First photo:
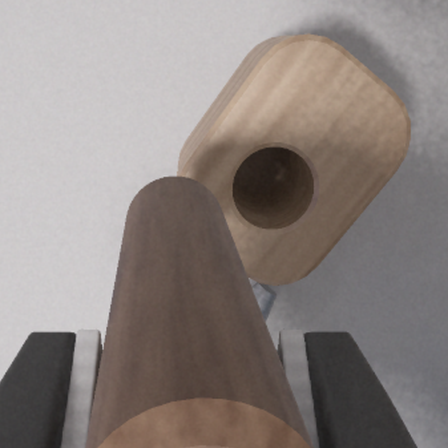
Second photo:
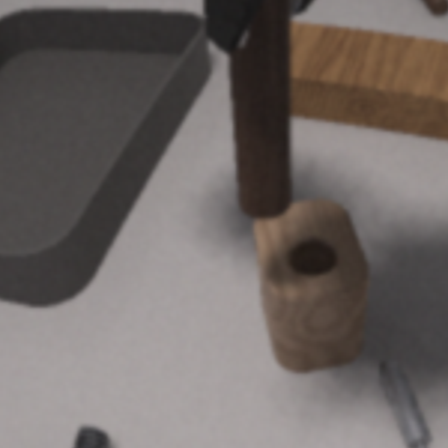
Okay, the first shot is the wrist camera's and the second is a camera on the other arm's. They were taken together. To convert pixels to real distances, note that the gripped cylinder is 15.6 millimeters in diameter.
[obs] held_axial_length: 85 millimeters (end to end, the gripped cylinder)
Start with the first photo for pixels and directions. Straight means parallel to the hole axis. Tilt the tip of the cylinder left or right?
Right

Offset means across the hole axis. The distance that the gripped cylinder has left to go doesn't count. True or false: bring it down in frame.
True

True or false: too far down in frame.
False

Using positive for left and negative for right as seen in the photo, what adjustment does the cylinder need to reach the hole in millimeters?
-19.4 mm

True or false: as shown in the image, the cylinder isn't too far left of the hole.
False

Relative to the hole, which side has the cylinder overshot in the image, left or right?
Left
